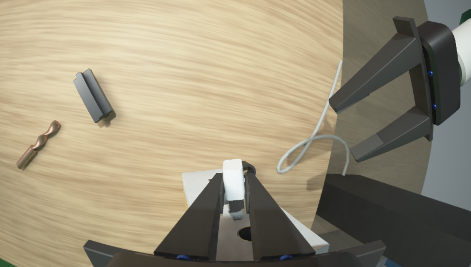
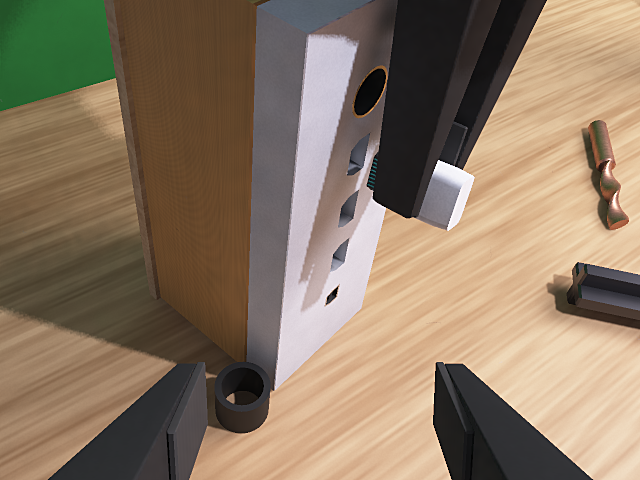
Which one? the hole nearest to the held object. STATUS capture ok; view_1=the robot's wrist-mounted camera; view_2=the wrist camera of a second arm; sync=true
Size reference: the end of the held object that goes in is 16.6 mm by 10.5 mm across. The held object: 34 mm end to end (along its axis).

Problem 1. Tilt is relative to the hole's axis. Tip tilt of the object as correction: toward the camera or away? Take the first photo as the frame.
As correction, the tip should be tilted 7° toward the camera.
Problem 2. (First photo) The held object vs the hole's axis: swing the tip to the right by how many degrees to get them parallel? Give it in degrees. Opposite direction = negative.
-4
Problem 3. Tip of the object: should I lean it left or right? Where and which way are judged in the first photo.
Left.
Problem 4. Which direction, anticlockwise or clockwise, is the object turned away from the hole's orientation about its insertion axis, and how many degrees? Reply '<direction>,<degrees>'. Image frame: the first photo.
clockwise,19
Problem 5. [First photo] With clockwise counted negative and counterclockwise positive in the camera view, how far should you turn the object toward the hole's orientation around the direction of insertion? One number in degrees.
+19°
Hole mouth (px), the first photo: [237, 214]
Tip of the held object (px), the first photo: [236, 204]
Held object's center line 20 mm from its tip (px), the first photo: [234, 181]
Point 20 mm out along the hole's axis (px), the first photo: [236, 191]
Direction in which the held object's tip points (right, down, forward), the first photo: [0.10, 0.96, 0.25]
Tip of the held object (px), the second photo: [376, 168]
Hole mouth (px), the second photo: [358, 156]
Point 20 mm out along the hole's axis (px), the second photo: [401, 183]
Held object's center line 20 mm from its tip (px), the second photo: [425, 188]
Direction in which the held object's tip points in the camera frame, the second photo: [-0.82, -0.41, 0.39]
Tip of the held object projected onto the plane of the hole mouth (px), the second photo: [358, 156]
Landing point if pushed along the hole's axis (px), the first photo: [237, 214]
